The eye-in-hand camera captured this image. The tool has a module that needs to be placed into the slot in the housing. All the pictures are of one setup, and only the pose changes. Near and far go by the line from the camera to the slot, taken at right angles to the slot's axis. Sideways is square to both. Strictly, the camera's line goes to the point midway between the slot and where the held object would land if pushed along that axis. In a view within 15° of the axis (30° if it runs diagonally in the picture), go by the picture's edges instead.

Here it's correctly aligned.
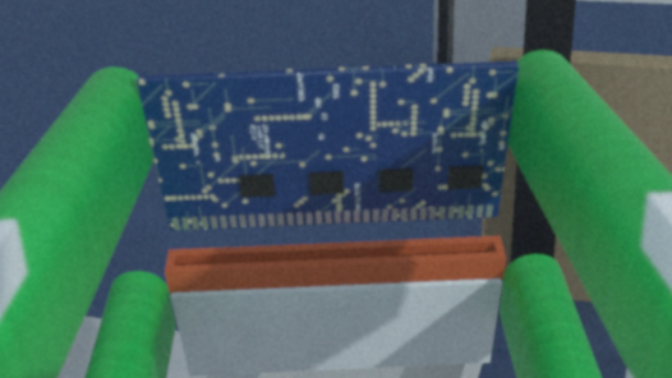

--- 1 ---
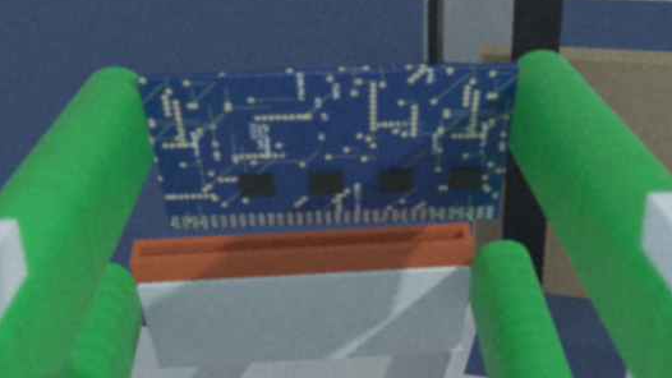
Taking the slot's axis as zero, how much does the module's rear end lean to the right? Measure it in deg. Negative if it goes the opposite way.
0
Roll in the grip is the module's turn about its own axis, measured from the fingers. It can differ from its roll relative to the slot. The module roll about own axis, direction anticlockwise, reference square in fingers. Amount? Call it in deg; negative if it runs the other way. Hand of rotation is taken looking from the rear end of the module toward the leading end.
-1
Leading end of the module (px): (334, 221)
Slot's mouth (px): (302, 242)

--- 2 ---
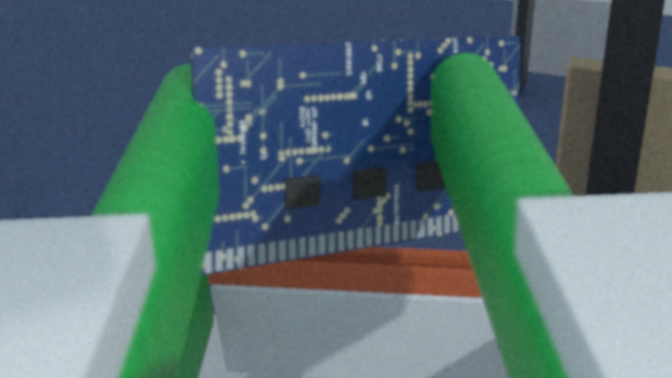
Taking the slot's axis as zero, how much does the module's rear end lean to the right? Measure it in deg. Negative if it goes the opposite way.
-1
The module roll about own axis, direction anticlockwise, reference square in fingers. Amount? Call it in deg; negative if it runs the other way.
25
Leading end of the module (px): (372, 245)
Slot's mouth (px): (385, 259)

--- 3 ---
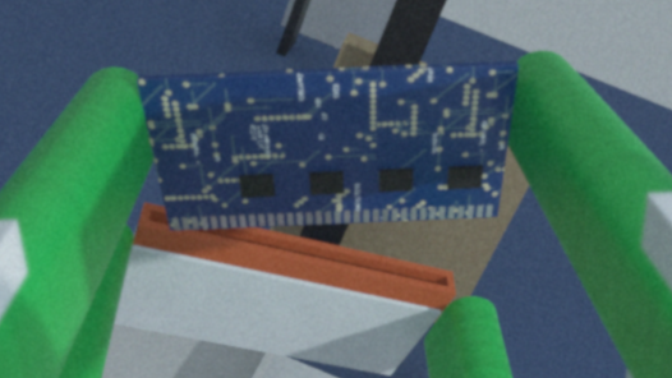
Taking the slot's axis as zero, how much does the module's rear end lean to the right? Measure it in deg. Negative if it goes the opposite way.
-22
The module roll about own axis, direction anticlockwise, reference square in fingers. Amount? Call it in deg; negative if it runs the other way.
0
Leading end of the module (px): (334, 221)
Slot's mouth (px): (305, 249)

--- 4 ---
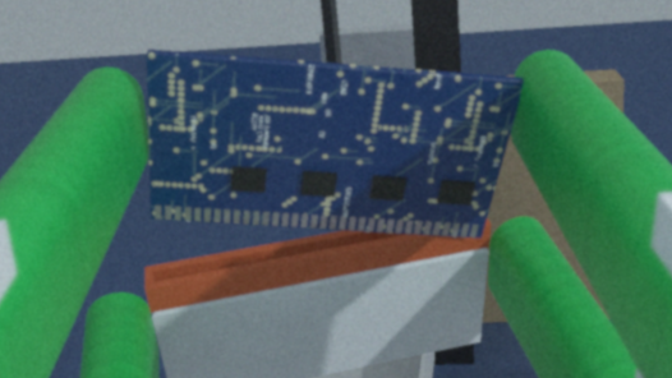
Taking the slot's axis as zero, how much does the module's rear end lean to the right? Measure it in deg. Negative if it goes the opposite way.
8
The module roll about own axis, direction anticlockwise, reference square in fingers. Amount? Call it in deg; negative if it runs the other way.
0
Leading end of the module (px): (318, 226)
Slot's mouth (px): (321, 245)

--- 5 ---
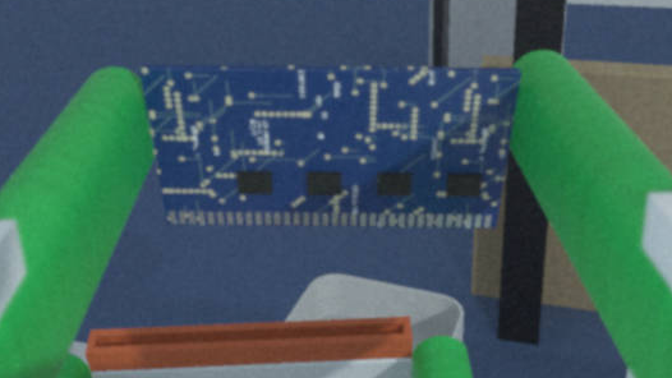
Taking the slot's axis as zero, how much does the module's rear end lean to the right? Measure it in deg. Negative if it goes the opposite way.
2
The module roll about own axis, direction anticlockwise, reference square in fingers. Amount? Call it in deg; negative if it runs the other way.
-3
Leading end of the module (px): (331, 223)
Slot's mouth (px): (249, 334)

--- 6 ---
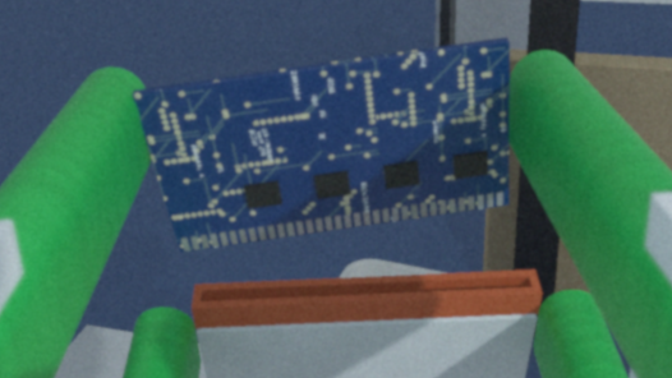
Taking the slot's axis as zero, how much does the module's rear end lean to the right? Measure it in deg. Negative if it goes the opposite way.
-5
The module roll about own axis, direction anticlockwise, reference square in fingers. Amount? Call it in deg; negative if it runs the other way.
3
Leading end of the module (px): (344, 226)
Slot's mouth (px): (366, 288)

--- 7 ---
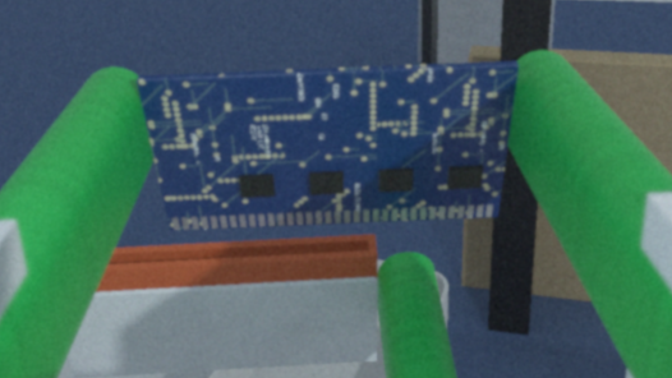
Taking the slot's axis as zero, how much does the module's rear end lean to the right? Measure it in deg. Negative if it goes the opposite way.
0
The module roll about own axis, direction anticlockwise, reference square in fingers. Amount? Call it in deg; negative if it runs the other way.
0
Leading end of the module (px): (334, 221)
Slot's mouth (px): (208, 253)
